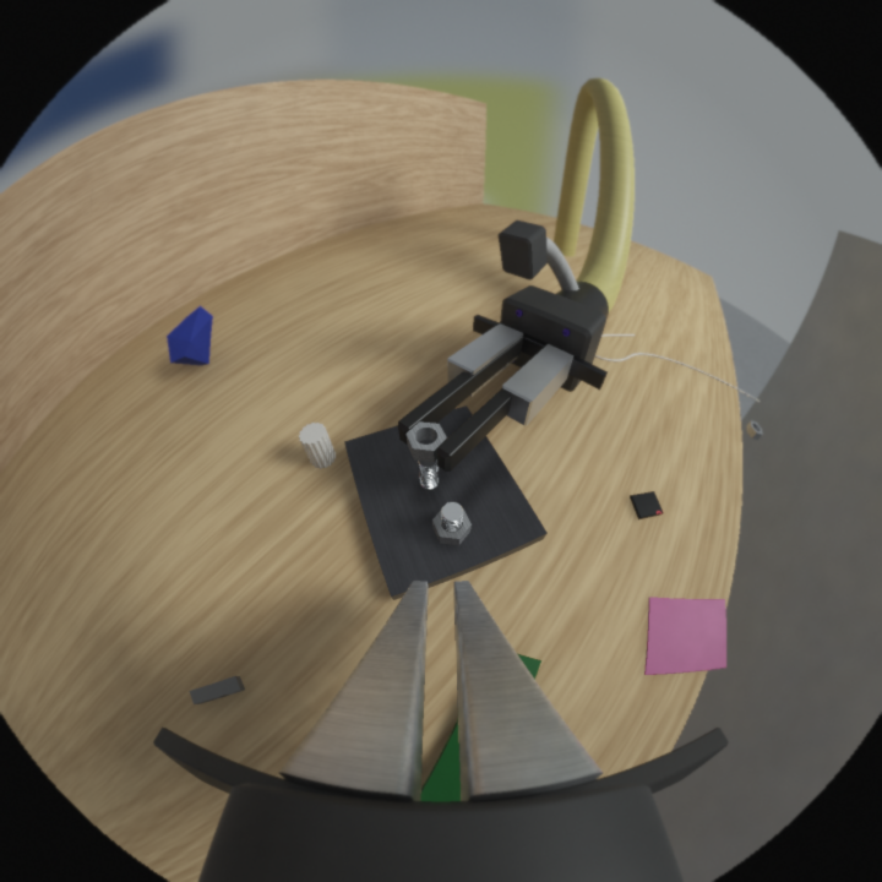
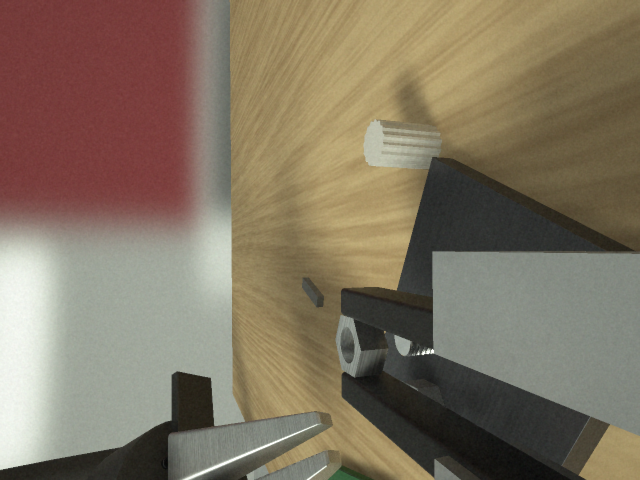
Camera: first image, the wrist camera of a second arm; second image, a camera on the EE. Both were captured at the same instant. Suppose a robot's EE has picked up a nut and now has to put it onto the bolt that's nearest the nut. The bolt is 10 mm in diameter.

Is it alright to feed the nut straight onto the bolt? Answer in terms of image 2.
Yes. It's lined up and straight, so slide it straight on.
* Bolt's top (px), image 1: (427, 459)
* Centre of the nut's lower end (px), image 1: (427, 447)
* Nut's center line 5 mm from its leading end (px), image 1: (426, 440)
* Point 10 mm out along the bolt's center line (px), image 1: (427, 446)
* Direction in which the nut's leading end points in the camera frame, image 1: [0.01, 0.65, 0.76]
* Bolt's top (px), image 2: (402, 339)
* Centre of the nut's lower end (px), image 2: (374, 342)
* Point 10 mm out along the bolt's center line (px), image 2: (372, 342)
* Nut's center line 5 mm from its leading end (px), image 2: (358, 343)
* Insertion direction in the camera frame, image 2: [0.94, 0.00, 0.33]
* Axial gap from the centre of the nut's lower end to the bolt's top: 9.3 mm
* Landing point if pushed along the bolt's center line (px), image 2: (402, 340)
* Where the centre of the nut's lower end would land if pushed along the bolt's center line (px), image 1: (427, 459)
